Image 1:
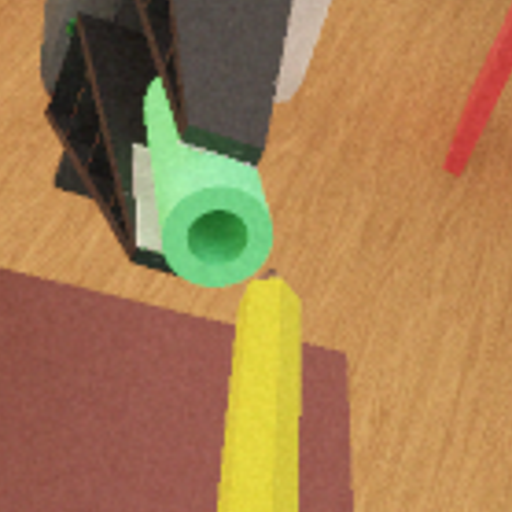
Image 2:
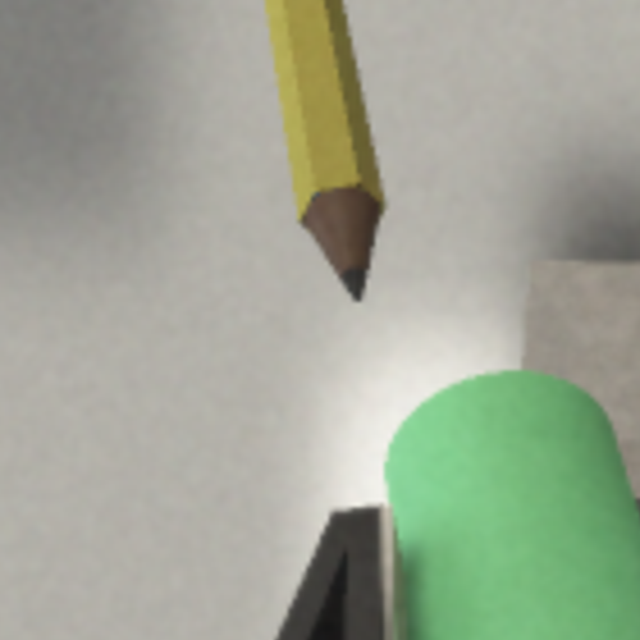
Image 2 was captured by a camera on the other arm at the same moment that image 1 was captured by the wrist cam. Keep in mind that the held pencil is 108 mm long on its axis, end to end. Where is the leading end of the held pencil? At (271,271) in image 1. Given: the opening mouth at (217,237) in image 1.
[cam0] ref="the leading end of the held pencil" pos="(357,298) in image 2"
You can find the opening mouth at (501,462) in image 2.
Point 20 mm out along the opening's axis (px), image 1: (230,299)
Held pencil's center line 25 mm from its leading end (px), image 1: (266,350)
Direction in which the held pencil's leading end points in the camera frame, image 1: [0.06, -0.50, 0.86]
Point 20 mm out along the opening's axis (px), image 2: (467,309)
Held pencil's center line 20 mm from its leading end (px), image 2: (331,155)
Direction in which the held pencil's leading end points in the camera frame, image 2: [0.21, 0.69, -0.70]
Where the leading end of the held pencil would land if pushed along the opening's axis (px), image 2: (383,500)
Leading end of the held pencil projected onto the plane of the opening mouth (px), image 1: (249,190)
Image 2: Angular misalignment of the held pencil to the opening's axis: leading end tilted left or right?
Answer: Right
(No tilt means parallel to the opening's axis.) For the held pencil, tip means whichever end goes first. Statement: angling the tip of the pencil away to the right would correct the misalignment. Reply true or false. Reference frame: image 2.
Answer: false
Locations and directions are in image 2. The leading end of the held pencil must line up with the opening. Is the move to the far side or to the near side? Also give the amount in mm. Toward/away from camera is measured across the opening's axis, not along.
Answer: 1.8 mm to the near side
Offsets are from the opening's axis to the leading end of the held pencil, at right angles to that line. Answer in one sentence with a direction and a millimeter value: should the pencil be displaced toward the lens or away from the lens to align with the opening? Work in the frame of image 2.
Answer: It should be displaced 1.8 mm toward the lens.
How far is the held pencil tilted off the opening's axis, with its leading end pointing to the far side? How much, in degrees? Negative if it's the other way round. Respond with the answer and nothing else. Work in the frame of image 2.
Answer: 10.0
